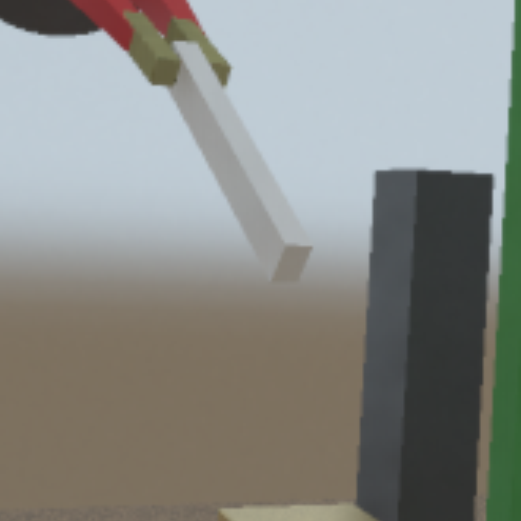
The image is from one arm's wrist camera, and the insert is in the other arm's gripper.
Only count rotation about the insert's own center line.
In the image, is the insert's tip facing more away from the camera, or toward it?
toward
